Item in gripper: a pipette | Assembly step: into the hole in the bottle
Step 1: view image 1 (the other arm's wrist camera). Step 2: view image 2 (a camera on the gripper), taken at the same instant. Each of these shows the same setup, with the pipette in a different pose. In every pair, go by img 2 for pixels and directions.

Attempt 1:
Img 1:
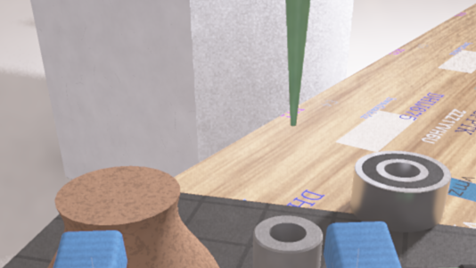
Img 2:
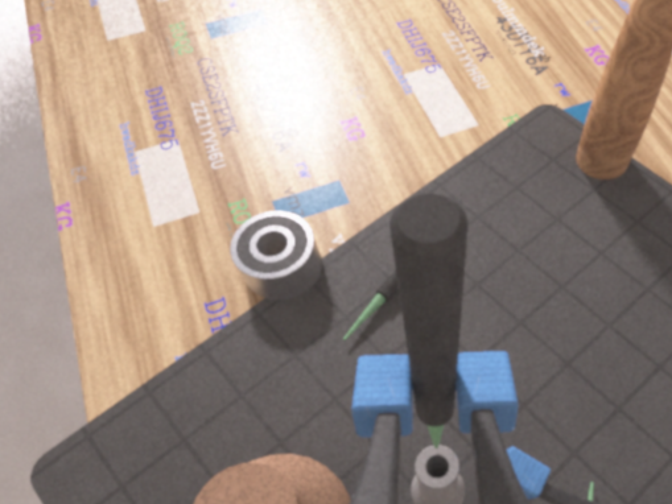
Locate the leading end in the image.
[436, 446]
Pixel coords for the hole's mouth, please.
[437, 466]
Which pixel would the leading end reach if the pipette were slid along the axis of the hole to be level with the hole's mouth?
[436, 465]

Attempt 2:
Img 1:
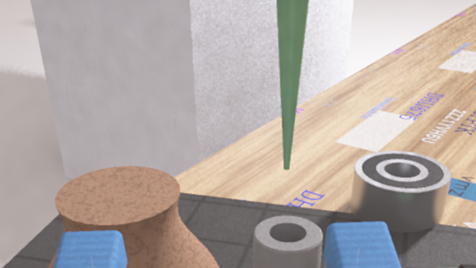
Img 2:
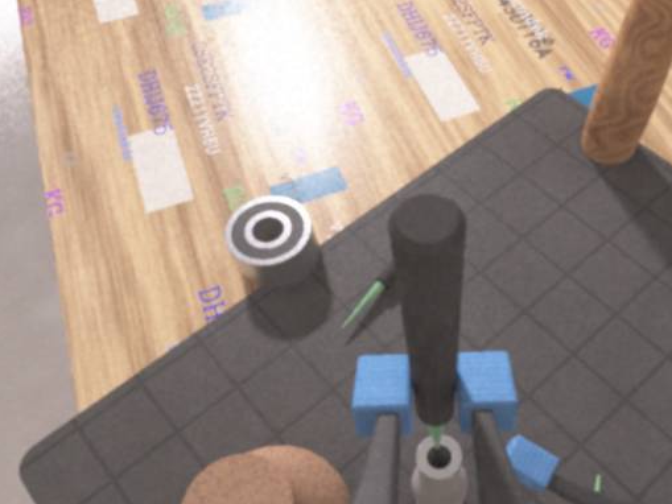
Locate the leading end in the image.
[437, 446]
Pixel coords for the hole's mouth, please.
[439, 456]
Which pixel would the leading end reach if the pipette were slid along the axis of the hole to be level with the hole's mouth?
[437, 458]

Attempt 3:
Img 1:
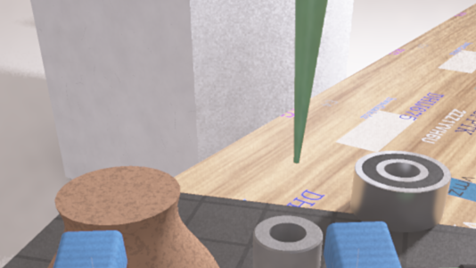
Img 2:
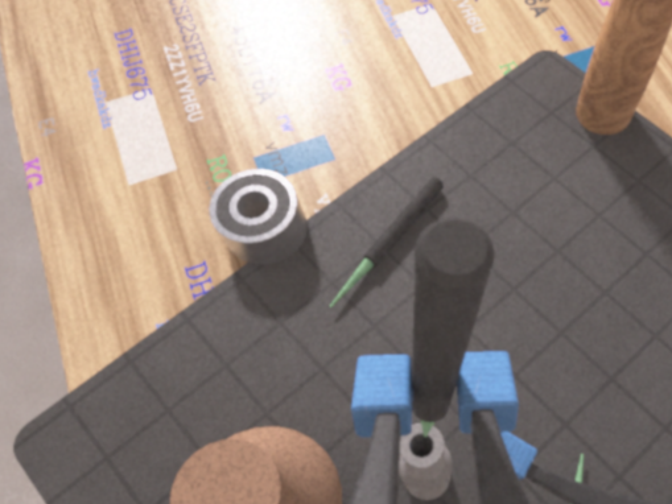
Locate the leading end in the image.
[425, 434]
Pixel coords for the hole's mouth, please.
[421, 445]
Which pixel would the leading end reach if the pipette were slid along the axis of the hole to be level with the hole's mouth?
[426, 445]
